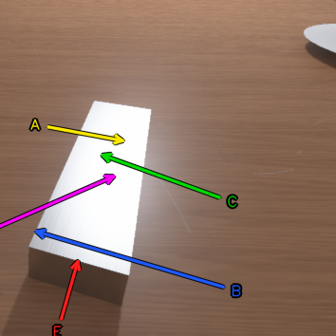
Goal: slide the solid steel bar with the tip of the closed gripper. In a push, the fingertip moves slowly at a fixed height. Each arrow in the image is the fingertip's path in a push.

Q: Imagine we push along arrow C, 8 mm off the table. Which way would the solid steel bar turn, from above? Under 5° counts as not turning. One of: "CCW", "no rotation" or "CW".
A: CCW
